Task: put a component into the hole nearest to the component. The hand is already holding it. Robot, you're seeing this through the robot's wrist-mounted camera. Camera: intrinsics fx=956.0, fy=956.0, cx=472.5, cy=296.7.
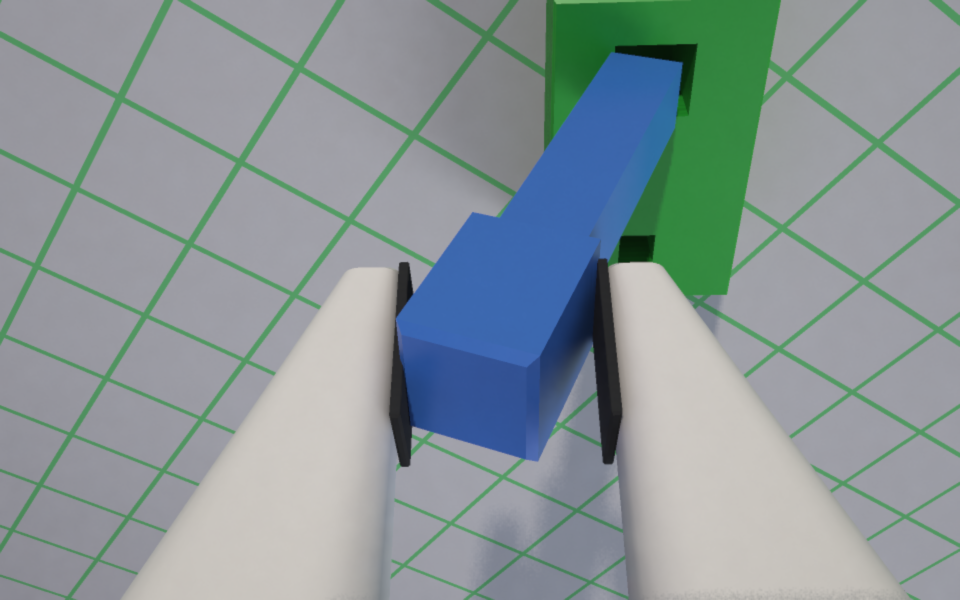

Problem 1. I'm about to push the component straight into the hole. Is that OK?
No. Swing the component's tail end 20.3° right and 8.0° farther from the camera, pivoting on its tip. Shift the component 1.6 mm right. Then slide it straight in.

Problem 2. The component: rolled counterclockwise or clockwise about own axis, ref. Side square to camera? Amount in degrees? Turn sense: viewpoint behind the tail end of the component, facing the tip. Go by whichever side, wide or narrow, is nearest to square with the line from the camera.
Counterclockwise, 22.5°
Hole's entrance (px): (652, 81)
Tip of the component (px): (644, 89)
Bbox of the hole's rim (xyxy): [610, 43, 697, 117]
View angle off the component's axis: 29.6°
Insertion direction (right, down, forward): [0.01, -0.65, 0.76]
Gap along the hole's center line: 2.1 mm
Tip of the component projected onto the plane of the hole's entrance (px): (642, 82)
